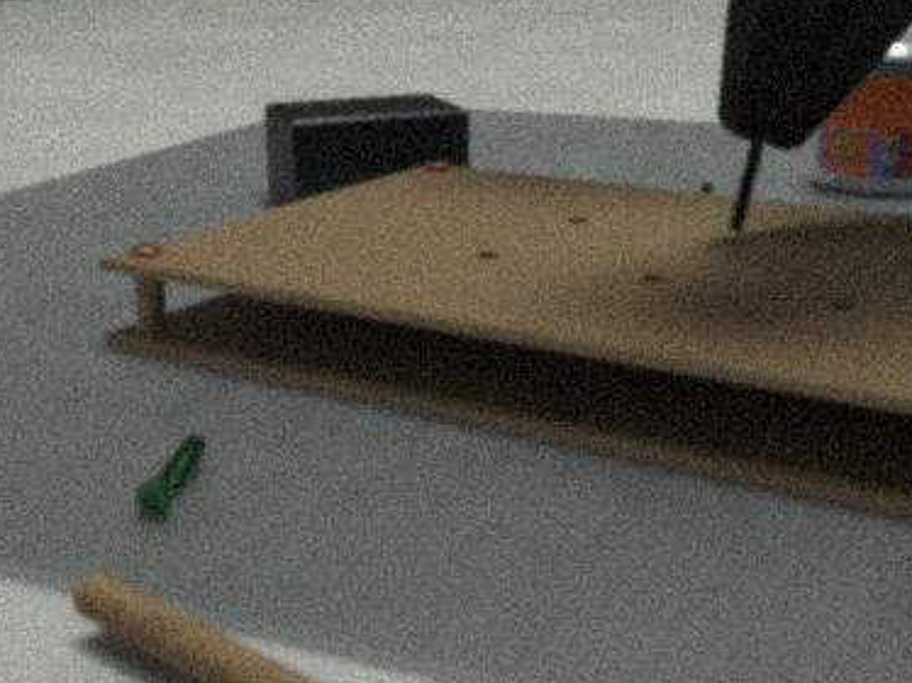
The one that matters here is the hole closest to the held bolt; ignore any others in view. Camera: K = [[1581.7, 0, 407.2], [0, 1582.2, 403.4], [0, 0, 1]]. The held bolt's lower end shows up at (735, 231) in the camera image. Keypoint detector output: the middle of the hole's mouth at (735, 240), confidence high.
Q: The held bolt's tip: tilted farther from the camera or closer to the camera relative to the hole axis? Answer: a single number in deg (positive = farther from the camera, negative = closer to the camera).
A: -13.2
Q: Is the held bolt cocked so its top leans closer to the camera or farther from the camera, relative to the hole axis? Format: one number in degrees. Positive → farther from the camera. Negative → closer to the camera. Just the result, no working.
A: 13.2
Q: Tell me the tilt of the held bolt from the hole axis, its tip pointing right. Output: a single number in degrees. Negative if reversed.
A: -11.4
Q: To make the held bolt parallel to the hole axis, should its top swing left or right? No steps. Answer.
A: left
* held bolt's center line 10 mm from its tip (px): (750, 170)
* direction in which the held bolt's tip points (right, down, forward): [-0.22, 0.97, 0.14]
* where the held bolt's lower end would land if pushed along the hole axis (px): (734, 239)
